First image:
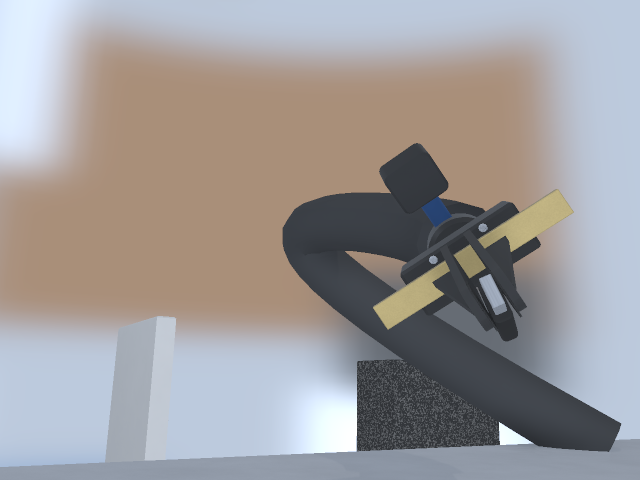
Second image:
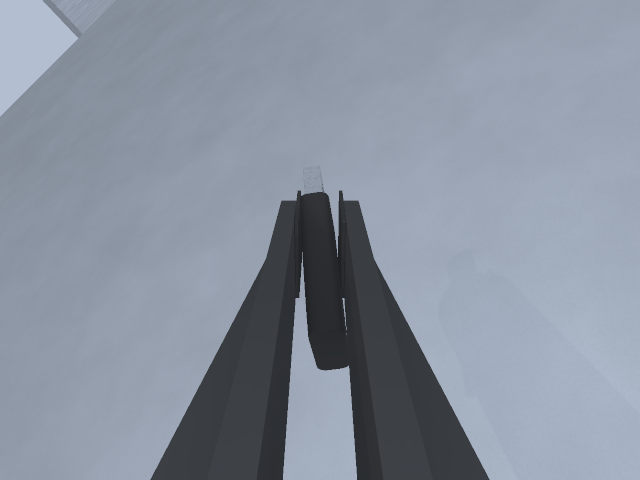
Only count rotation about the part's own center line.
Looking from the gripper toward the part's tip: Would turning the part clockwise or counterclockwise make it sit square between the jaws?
clockwise
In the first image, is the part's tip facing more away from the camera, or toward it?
toward
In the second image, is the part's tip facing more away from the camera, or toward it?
away
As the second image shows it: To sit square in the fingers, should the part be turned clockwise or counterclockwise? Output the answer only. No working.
clockwise
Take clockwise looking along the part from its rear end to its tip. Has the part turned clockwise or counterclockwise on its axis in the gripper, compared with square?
counterclockwise
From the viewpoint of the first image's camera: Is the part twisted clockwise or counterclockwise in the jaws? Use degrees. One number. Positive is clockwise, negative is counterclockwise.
+7
